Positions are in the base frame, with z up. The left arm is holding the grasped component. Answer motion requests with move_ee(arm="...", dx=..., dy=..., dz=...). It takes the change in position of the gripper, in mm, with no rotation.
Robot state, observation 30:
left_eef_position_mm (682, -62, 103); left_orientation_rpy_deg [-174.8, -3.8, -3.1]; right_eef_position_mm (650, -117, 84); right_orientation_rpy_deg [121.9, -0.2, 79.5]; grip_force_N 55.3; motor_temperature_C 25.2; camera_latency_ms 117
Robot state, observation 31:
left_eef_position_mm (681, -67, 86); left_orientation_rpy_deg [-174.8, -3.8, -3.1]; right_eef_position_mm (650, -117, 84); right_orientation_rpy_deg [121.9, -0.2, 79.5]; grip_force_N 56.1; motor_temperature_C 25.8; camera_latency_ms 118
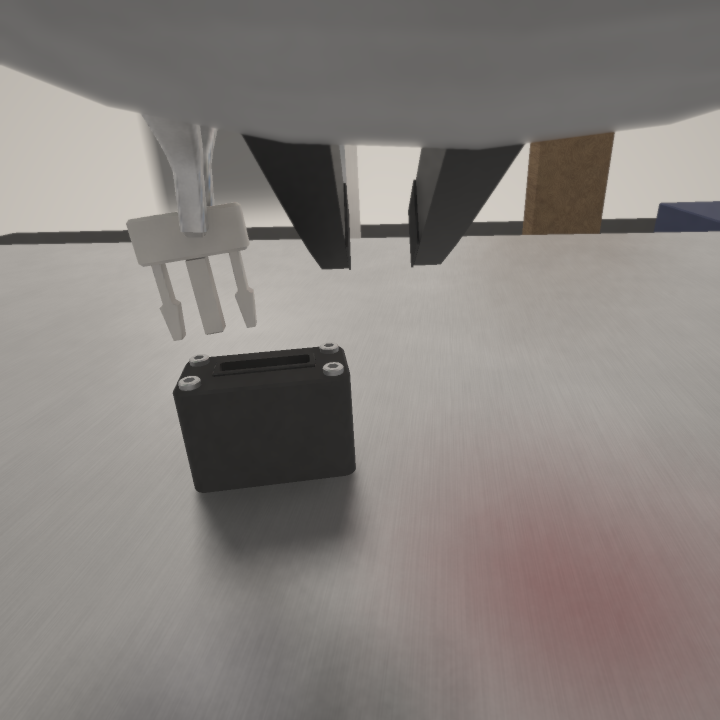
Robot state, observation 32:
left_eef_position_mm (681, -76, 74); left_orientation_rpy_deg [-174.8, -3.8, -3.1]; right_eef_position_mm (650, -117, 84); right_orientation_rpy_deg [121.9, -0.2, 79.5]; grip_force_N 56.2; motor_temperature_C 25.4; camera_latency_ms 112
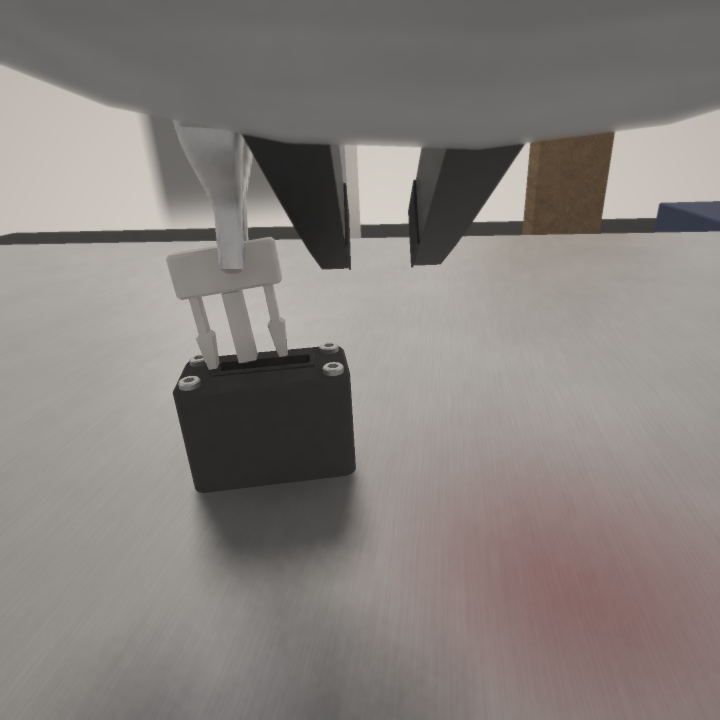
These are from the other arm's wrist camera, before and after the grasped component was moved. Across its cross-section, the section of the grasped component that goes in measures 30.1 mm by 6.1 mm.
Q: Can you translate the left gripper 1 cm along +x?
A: move_ee(arm="left", dx=10, dy=0, dz=0)
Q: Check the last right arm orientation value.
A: [121.9, -0.2, 79.5]
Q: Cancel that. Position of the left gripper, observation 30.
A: (682, -62, 103)
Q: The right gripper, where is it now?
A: (650, -117, 84)
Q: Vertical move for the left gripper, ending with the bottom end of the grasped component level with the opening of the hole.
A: move_ee(arm="left", dx=0, dy=0, dz=-2)
